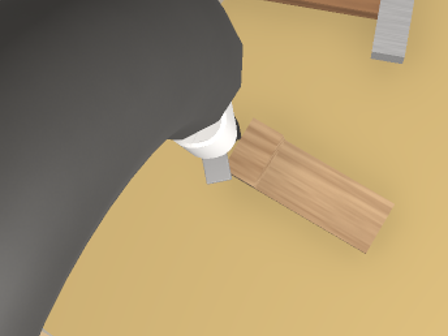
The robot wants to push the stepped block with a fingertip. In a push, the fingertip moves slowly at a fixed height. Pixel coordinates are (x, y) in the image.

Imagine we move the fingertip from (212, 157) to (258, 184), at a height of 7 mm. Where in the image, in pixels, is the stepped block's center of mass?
(296, 179)

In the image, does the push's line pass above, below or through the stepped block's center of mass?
Below it

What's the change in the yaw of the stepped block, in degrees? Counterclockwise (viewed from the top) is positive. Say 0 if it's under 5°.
16
